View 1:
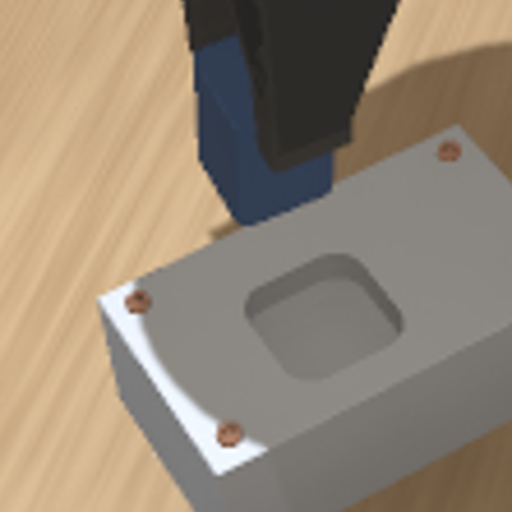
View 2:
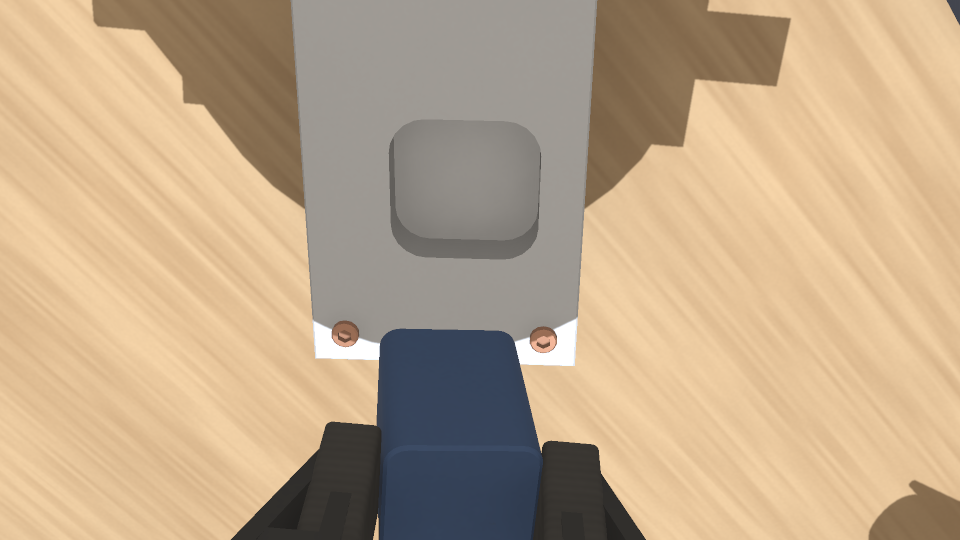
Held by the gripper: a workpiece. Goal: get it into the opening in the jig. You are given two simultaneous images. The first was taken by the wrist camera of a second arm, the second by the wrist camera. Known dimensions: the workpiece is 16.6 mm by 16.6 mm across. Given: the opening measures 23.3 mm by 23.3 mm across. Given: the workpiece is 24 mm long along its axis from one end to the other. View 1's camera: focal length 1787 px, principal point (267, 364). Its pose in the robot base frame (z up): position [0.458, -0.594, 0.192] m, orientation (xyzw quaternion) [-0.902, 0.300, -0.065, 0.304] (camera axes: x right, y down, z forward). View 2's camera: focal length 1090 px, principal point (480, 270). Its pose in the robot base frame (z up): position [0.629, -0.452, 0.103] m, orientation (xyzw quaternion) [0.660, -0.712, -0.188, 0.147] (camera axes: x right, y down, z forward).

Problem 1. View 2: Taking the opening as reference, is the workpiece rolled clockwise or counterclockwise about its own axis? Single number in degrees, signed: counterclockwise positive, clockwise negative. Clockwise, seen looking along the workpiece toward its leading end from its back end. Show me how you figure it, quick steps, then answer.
Across its leading end, its midline runs from (377, 384) to (510, 386)
Matched to the opening, that would run from (377, 388) to (510, 382)
So it's rolled about 4° clockwise
Answer: -4

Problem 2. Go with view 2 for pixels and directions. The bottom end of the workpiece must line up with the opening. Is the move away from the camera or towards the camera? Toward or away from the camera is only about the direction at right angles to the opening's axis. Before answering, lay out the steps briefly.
View 2: leading end at (444, 385), opening at (464, 191)
View 1: leading end at (265, 172), opening at (323, 315)
Let g be the gap along the axis, d the offset away from view 2's camera, and s the offset to the right in view 2
s ≈ 0.5 mm
In view 2 it looks 24.2 mm out along the axis: 0.4 g + 0.92 d = 24.2
In view 1 it looks 22.4 mm out along the axis: 0.61 g - 0.3 d - 0.73 s = 22.4
Solving: g = 41.4 mm, d = 8.3 mm
Answer: Towards

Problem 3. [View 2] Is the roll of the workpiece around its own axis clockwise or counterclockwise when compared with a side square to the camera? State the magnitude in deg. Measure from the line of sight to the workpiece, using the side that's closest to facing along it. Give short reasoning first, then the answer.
Across its leading end, its midline runs from (377, 384) to (510, 386)
Square to the camera, that would run from (378, 393) to (510, 376)
So it's rolled about 10° clockwise
Answer: Clockwise, 10 degrees

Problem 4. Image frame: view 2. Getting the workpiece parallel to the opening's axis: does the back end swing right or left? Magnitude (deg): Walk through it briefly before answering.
Leading end at (444, 385)
20 mm back along its center line: (457, 487)
If it were straight, that would be at (432, 487)
The difference has a component of 24.6 px right
At about 9.22 px/mm, that's 24.6 / 9.22 = 2.7 mm
Its back end leans asin(2.7 / 20) = 8° that way, so its leading end points left
Answer: Left, 8 degrees

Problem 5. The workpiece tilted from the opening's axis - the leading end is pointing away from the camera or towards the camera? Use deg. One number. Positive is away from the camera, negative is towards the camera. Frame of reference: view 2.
1

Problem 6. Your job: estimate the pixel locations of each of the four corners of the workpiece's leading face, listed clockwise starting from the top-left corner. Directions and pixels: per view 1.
(192, 151), (289, 113), (338, 192), (240, 232)

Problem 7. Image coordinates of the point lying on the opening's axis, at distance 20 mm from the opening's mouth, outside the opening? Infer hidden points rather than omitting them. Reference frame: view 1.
(318, 241)

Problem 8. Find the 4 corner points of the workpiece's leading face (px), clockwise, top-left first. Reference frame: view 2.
(380, 326), (516, 329), (504, 440), (375, 439)

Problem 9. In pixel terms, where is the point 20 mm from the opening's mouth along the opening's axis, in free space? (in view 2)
(457, 249)

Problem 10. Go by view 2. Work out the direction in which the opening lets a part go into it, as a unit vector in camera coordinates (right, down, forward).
[0.04, -0.46, 0.89]

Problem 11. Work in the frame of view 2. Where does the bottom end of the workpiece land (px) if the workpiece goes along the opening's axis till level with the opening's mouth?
(462, 239)

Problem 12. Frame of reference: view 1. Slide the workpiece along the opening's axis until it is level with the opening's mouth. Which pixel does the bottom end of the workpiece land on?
(281, 335)

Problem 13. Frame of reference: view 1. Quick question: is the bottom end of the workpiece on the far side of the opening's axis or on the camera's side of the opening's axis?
Camera's side

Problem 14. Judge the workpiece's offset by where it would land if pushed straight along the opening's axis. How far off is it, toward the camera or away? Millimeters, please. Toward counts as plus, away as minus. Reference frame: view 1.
+3.5 mm
